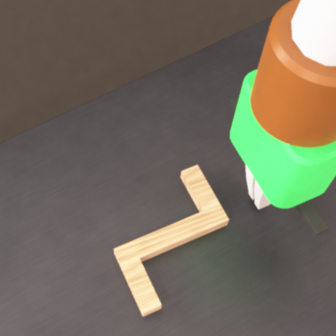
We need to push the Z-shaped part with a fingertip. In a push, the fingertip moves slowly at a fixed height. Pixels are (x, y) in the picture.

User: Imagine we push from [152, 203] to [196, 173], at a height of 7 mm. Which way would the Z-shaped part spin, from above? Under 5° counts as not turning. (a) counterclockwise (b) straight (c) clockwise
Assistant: c
